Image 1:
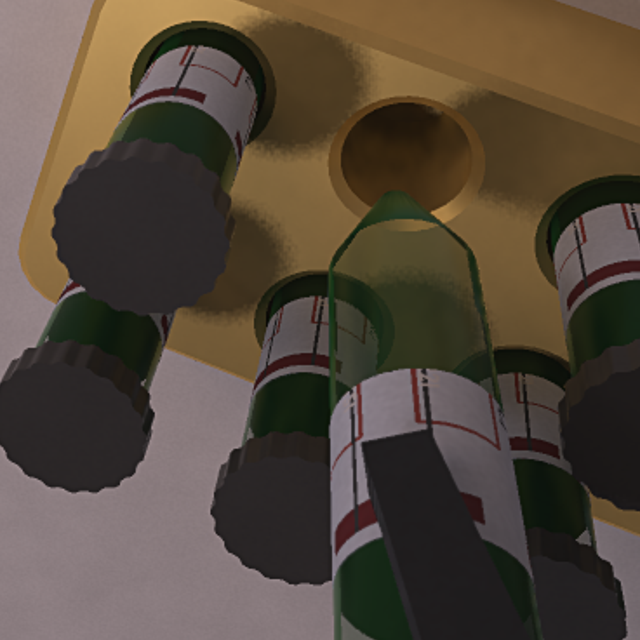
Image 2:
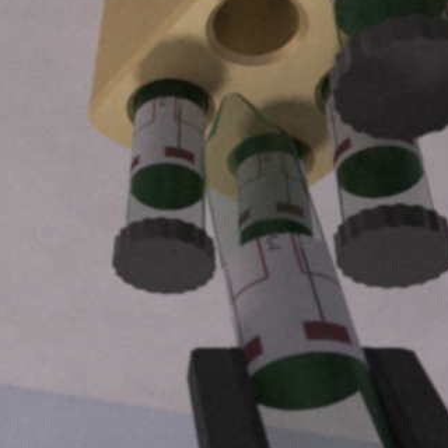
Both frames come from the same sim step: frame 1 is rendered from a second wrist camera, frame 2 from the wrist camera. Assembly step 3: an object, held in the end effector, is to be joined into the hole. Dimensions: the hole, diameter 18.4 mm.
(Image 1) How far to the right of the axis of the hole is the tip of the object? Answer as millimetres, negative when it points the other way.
-0.9
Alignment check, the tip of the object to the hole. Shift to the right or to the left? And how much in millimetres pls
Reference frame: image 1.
0.9 mm right
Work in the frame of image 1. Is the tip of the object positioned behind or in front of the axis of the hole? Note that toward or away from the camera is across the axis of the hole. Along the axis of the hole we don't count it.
In front
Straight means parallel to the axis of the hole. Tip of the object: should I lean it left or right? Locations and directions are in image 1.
Right.
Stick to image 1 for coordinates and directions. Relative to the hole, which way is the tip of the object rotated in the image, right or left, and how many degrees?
Left, 5 degrees
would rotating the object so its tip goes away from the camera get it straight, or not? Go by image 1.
yes
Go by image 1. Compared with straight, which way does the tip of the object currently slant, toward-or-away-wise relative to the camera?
Toward the camera
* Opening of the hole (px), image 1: (405, 165)
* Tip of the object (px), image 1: (395, 203)
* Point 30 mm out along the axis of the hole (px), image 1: (398, 268)
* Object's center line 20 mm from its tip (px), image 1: (404, 302)
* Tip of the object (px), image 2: (232, 100)
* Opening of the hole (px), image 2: (256, 29)
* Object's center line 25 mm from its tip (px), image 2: (257, 194)
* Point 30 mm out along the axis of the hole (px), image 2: (262, 129)
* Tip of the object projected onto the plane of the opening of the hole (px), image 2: (230, 27)
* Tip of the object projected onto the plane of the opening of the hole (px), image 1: (400, 131)
